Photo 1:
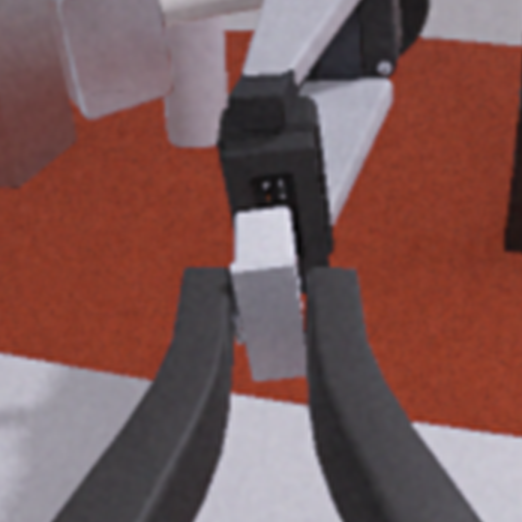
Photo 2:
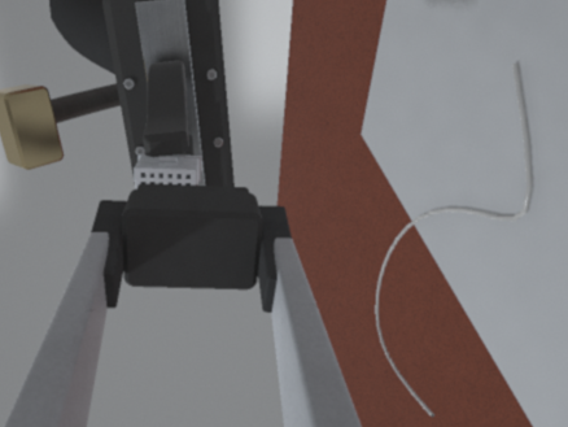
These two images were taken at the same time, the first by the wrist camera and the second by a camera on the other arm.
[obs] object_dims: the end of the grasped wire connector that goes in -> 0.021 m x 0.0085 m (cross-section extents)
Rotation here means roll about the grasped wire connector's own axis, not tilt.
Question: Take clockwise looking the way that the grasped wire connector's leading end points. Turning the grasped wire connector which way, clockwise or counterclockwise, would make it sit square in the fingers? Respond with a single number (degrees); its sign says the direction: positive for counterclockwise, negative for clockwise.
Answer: -7
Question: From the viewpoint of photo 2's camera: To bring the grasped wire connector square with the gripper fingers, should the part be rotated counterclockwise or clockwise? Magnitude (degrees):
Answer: 7° counterclockwise
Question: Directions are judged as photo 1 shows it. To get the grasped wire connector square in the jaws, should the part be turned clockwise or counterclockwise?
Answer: Clockwise
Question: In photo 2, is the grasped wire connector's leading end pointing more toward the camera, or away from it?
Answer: Toward
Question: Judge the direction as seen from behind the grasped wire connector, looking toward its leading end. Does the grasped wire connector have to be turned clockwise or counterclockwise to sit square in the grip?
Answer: Clockwise
